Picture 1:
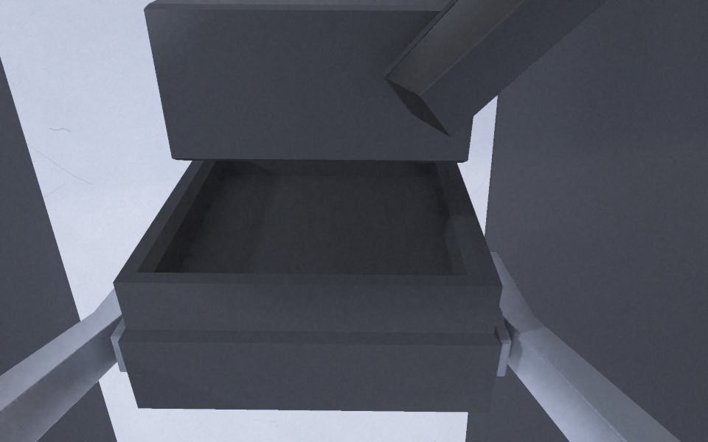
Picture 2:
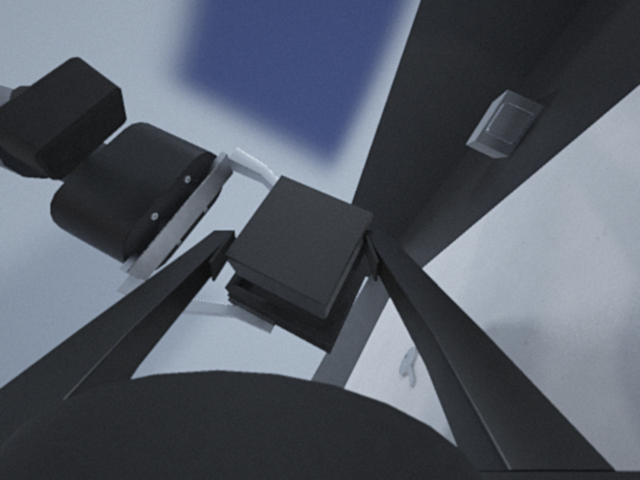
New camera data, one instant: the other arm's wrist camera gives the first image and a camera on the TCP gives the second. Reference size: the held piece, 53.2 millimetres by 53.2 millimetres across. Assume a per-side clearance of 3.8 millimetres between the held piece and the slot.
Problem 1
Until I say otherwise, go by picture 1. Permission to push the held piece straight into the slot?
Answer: Yes. It's lined up and straight, so slide it straight in.
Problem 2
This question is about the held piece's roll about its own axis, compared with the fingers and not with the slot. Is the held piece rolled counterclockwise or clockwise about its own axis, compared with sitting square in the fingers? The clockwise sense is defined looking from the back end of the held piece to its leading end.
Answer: Clockwise
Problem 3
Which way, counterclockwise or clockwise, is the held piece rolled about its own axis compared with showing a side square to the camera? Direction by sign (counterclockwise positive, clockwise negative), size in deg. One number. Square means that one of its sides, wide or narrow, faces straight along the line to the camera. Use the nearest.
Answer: -4
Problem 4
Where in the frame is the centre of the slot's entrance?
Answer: (320, 192)
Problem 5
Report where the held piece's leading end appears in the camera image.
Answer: (327, 112)
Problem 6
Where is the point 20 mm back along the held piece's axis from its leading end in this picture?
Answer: (325, 18)
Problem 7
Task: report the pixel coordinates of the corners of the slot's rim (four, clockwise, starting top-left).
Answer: (221, 142), (432, 144), (469, 269), (150, 266)
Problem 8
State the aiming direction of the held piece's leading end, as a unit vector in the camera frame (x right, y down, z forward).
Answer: [0.00, 0.86, 0.52]
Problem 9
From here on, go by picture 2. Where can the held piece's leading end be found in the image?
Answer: (303, 255)
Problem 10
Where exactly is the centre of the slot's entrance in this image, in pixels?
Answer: (304, 263)
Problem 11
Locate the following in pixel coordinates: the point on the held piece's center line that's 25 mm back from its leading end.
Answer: (301, 234)
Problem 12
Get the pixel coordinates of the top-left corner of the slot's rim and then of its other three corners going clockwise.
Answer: (286, 208), (368, 244), (326, 331), (236, 284)
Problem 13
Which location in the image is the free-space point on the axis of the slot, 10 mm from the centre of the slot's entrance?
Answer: (303, 257)
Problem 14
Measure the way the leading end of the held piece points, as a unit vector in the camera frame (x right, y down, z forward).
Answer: [0.00, 0.45, 0.89]
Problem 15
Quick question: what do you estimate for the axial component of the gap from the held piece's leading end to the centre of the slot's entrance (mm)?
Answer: 19 mm
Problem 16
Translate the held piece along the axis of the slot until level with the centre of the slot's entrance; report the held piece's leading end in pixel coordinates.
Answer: (305, 267)
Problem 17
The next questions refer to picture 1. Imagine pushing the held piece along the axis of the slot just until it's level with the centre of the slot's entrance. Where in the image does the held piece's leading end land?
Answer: (329, 189)
